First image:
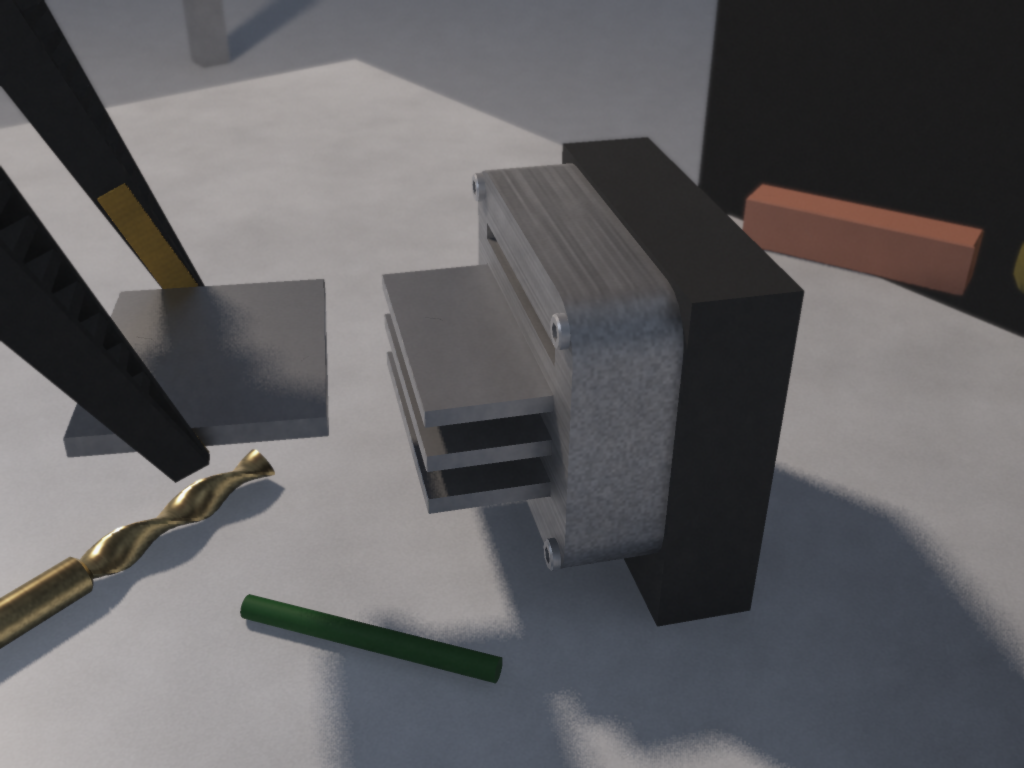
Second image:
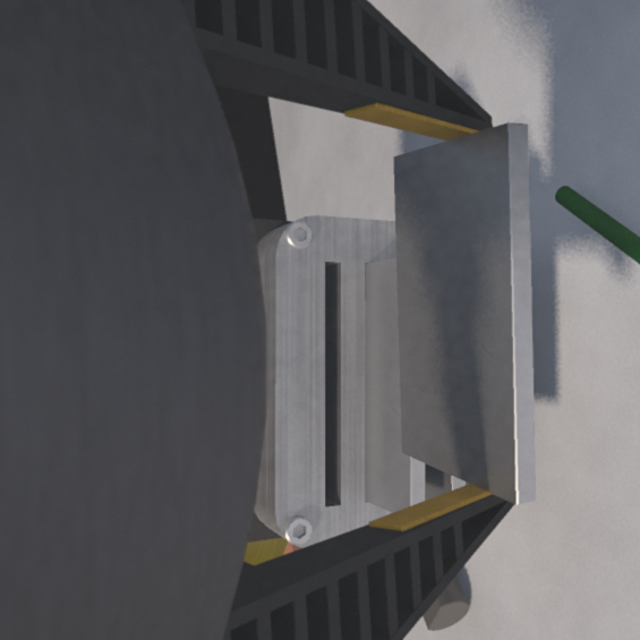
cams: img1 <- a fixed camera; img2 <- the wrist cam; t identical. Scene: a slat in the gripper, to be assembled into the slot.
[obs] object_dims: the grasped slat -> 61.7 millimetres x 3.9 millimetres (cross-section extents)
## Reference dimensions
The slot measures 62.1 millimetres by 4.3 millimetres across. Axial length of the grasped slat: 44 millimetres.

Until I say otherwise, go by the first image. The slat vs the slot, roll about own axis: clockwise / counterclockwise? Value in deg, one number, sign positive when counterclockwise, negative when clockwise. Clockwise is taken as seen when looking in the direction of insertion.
+4
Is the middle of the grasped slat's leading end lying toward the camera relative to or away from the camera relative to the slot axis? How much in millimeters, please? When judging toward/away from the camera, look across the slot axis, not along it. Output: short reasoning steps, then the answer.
The first image: leading end at [326, 347], slot at [517, 287]
The second image: leading end at [405, 305], slot at [333, 383]
Let g be the gap along the axis, d the offset away from the first image's camera, and s the offset downward in the first image
s ≈ 8.4 mm
In the first image it looks 38.8 mm out along the axis: 0.98 g + 0.22 d = 38.8
In the second image it looks -17.7 mm across the axis (down is positive): 0.8 d - 0.6 s = -17.7
Solving: g = 43.1 mm, d = -15.8 mm
Answer: toward, 15.8 mm
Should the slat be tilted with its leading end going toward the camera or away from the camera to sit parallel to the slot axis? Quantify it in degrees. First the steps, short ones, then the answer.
If it were straight, the slat would be seen about 88° from end-on
It's seen about 92° from end-on
Its tail end leans 92 - 88 = 4° away from the camera, so its leading end points toward the camera
Answer: away, 4°
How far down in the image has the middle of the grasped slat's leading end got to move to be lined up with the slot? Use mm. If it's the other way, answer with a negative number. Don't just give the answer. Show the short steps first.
Leading end at [326, 347], slot at [517, 287]
Gap along the axis ≈ 43.3 mm
Pushed straight in, it lands at [538, 324]
Its miss has a component of 39.3 px down in the image
Scale that way ≈ 4.7 px/mm
Offset = 39.3 / 4.7 = 8.4 mm
Answer: -8.4
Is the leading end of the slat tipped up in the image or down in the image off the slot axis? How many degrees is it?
down, 2°
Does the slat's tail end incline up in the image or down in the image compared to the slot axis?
up
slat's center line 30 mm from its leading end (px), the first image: [170, 359]
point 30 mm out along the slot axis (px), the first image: [381, 301]
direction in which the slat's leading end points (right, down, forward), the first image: [0.99, -0.08, 0.14]
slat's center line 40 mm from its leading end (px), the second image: [510, 314]
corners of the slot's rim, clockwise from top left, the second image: [325, 261], [341, 262], [341, 505], [325, 507]
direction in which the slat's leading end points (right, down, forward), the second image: [-0.51, -0.03, 0.86]
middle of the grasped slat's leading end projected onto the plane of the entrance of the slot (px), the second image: [331, 312]
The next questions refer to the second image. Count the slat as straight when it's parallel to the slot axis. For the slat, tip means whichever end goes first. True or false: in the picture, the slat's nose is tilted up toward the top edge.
True
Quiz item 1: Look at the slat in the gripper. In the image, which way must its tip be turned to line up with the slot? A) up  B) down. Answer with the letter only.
B
